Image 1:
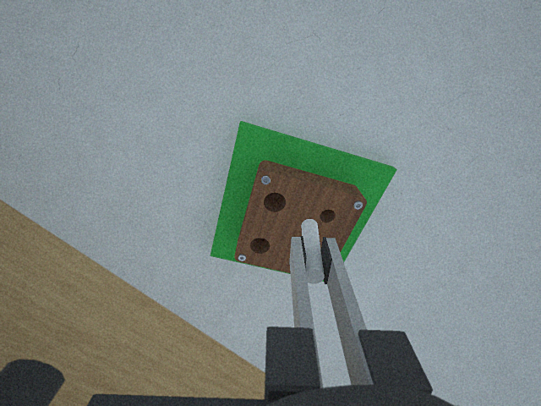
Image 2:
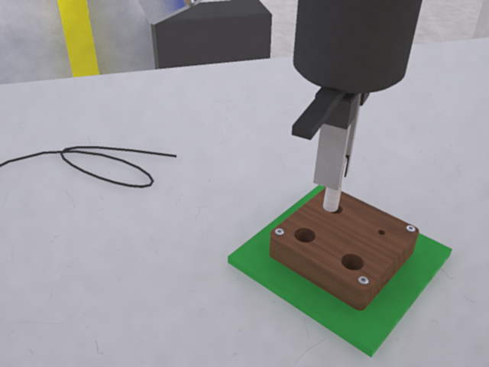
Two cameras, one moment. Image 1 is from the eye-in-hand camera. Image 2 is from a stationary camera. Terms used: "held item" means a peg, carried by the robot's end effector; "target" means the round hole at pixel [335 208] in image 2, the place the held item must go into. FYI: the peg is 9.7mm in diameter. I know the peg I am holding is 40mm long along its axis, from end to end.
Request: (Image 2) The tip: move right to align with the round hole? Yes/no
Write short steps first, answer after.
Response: Tip at (330, 206), round hole at (335, 208)
Gap along the axis ≈ 11.8 mm
Pushed straight in, it lands at (328, 219)
Its miss has a component of 5.1 px left
Scale that way ≈ 1.48 px/mm
Offset = 5.1 / 1.48 = 3.4 mm
Answer: Yes

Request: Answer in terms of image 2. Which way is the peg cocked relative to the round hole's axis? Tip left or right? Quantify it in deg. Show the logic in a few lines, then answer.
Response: Tip at (330, 206)
10 mm back along its center line: (332, 195)
If it were straight, that would be at (332, 194)
The difference has a component of 0.4 px right
At about 1.56 px/mm, that's 0.4 / 1.56 = 0.3 mm
Its rear end leans asin(0.3 / 10) = 2° that way, so its tip points left
Answer: 2 degrees left

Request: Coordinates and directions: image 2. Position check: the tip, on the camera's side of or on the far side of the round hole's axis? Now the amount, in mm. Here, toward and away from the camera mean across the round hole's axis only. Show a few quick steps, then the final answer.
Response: Image 2: tip at (330, 206), round hole at (335, 208)
Image 1: tip at (309, 225), round hole at (327, 216)
Let g be the gap along the axis, d the offset away from image 2's camera, and s the offset to the right in image 2
s ≈ -3.4 mm
In image 2 it looks 0.9 mm out along the axis: 0.78 g + 0.63 d = 0.9
In image 1 it looks -12.0 mm across the axis (right is positive): 0.98 d - 0.2 s = -12.0
Solving: g = 11.6 mm, d = -12.9 mm
Answer: 12.9 mm to the camera's side

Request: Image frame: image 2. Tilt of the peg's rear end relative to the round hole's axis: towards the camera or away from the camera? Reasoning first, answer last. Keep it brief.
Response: Tip at (330, 206)
10 mm back along its center line: (332, 195)
If it were straight, that would be at (332, 194)
The difference has a component of 0.8 px towards the camera
At about 0.94 px/mm, that's 0.8 / 0.94 = 0.9 mm
Its rear end leans asin(0.9 / 10) = 5° that way, so its tip points away from the camera
Answer: Towards
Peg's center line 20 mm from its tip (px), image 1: (311, 247)
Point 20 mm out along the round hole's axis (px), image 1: (334, 234)
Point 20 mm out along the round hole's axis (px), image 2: (338, 185)
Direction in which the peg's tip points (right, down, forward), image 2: [-0.02, 0.74, 0.67]
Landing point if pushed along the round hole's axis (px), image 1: (307, 215)

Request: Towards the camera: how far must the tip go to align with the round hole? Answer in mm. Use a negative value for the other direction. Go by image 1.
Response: -5.1

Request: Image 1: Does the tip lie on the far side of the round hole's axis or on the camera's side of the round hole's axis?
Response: Camera's side
